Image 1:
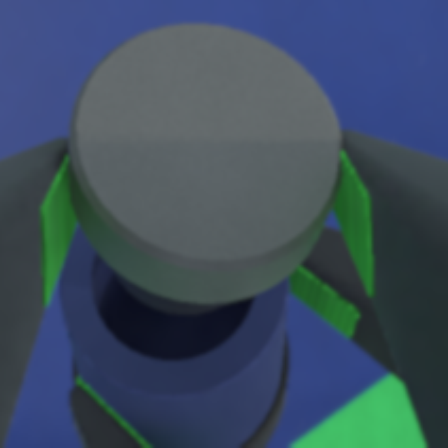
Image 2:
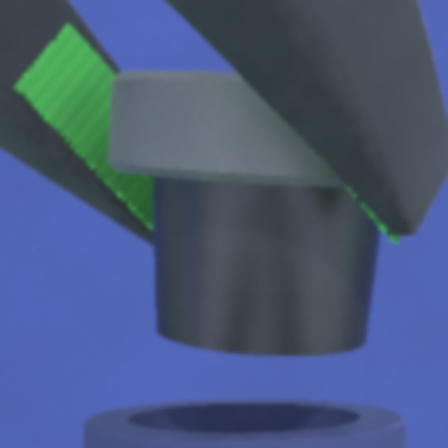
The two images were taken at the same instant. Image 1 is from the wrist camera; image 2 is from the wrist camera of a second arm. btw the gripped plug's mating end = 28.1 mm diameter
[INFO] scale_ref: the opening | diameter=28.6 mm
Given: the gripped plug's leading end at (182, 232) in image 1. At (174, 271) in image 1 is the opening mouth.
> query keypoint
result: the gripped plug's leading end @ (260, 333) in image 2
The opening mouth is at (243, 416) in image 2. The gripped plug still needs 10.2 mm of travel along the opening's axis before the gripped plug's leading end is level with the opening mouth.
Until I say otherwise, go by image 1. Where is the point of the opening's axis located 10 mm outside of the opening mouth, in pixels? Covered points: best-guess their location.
(172, 242)

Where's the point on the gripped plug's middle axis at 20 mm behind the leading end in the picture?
(198, 169)

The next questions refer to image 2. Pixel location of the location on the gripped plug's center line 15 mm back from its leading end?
(266, 212)

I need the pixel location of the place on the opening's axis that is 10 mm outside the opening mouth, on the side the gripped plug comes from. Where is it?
(242, 334)

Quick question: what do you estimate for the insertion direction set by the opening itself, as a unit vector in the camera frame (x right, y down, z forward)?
[0.01, 1.00, -0.06]

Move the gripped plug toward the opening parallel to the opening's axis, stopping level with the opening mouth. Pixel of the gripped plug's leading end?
(261, 416)

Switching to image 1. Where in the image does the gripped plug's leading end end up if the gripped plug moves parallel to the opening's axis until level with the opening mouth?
(184, 262)

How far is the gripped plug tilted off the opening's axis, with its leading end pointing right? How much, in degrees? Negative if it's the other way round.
-9

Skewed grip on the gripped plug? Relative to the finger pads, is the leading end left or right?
left

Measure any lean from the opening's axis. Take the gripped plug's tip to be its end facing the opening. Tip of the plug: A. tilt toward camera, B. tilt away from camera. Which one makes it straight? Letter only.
A

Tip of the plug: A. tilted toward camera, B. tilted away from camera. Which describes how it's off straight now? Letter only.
B

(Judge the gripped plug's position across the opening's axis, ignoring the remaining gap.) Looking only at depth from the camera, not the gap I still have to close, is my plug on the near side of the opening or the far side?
It's on the far side.

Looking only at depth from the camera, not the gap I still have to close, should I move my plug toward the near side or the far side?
Toward the near side.

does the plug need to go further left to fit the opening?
yes

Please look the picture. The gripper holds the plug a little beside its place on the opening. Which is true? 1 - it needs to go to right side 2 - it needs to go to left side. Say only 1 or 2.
2

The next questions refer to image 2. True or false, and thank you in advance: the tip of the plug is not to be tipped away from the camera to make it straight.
True
